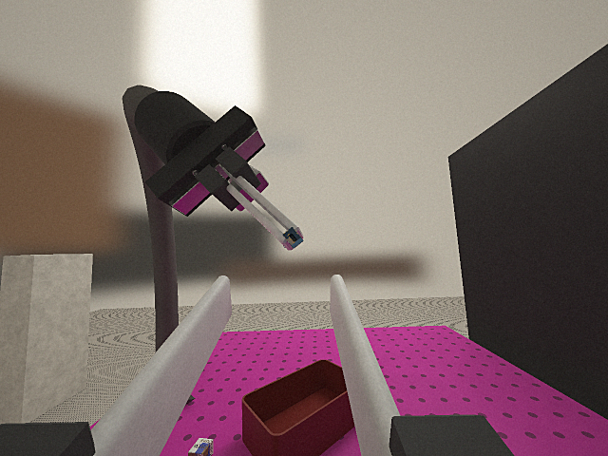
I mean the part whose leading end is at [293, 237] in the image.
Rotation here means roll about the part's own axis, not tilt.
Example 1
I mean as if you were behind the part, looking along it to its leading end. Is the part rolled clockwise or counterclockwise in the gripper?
Counterclockwise
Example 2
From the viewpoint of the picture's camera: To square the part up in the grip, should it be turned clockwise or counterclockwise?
Counterclockwise
